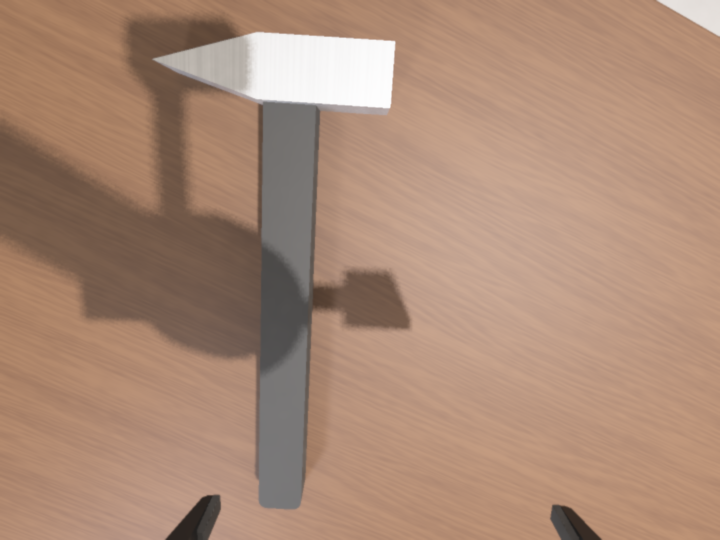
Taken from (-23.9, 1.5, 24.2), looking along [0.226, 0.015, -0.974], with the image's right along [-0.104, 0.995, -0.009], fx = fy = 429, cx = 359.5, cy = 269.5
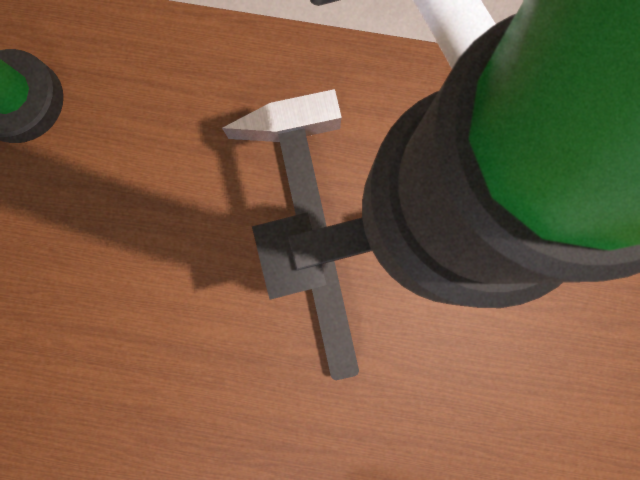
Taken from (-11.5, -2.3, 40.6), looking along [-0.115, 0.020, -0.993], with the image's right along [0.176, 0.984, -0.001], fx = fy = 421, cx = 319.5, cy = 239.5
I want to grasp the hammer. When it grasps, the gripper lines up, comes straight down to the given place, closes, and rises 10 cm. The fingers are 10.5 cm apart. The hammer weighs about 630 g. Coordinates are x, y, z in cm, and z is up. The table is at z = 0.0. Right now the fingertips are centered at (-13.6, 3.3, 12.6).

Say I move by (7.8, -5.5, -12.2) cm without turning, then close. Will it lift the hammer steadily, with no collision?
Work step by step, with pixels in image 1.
Open fingertips: (192, 452) and (357, 457)
Their height above the table: 0.4 cm
Way in: clear.
The fingers overlap it by 1.8 cm from their tips.
Width at the pads: 2.5 cm
Once gripped, the pads press on it head-on.
Weight: about 630 g
Center of mass: (298, 109), 20.7 cm horizontally from the middle of where it's gripped
That's more twist than the pads can resist.
Answer: No
